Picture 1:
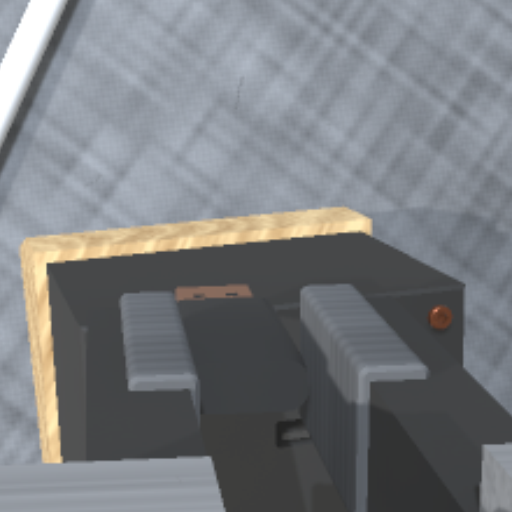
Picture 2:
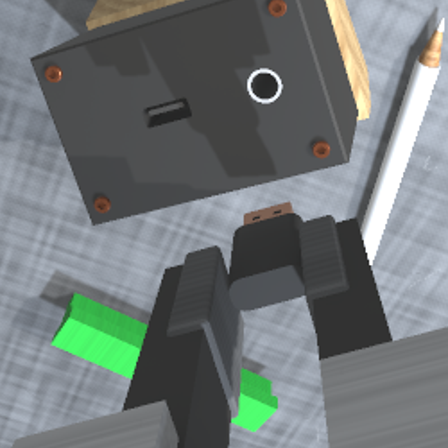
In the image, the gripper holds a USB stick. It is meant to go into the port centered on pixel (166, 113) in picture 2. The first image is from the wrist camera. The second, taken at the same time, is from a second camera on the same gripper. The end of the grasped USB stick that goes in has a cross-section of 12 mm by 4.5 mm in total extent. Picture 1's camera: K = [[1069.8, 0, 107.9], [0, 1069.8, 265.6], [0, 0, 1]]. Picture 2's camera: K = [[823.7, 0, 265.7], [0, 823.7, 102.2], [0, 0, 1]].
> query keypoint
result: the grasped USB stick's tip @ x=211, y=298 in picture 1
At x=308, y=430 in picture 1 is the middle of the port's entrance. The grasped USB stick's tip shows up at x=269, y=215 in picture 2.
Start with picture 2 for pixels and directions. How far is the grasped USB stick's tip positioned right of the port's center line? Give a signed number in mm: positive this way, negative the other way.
28.2

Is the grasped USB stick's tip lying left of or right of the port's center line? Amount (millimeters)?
Right, 28.2 mm

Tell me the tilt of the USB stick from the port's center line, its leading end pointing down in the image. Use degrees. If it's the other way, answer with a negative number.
3

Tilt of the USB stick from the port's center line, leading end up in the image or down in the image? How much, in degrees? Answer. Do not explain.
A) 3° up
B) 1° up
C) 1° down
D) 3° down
D

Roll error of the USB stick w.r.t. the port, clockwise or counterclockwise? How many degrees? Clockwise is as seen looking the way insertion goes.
Clockwise, 1°

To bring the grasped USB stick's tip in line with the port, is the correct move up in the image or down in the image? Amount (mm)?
Up, 22.8 mm
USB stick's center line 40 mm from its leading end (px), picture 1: x=245, y=382
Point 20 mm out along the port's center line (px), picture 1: x=351, y=476
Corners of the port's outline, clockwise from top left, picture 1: x=275, y=422, x=341, y=413, x=341, y=439, x=276, y=448
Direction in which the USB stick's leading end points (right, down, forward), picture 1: [-0.02, -0.25, 0.97]
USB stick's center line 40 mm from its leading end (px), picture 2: x=269, y=284
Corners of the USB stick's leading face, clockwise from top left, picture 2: x=243, y=213, x=290, y=200, x=295, y=217, x=248, y=229
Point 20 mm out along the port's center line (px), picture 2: x=142, y=135
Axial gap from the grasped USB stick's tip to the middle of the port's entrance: 8.7 mm
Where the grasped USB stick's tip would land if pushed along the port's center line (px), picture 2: x=274, y=202
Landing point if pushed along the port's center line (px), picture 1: x=198, y=285
